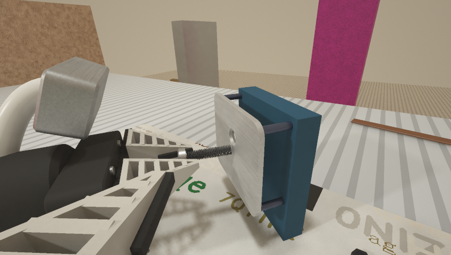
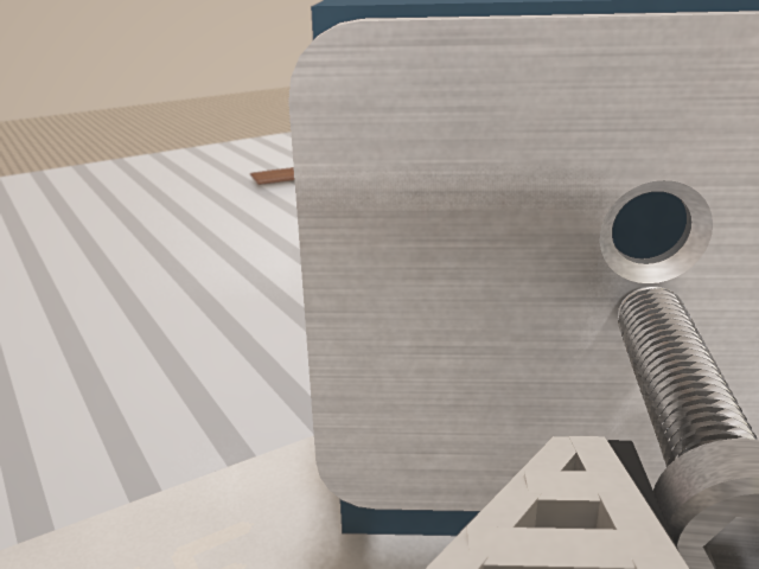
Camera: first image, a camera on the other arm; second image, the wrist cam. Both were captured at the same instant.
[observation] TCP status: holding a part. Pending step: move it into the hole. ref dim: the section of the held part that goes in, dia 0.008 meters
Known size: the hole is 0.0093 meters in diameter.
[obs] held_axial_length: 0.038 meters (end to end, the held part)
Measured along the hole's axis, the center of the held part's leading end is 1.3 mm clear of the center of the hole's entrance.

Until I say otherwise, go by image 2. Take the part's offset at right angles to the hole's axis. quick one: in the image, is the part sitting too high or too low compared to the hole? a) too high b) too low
b
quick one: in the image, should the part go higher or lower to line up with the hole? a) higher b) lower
a
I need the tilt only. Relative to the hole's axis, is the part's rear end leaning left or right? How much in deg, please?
5 deg left
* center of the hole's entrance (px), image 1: (232, 137)
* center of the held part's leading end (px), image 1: (230, 149)
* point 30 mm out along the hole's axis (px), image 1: (190, 144)
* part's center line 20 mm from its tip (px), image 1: (203, 153)
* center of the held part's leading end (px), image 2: (650, 313)
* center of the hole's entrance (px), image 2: (655, 233)
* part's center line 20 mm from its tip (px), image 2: (691, 409)
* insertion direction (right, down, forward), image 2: [0.05, -0.42, 0.90]
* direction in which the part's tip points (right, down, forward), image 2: [0.14, -0.42, 0.90]
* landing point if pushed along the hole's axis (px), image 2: (646, 308)
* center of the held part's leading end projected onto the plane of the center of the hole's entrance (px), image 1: (232, 149)
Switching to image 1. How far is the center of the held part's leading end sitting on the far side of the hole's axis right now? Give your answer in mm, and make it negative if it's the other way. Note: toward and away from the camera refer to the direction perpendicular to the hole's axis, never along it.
5
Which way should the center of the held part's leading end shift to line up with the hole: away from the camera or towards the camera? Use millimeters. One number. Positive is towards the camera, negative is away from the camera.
5
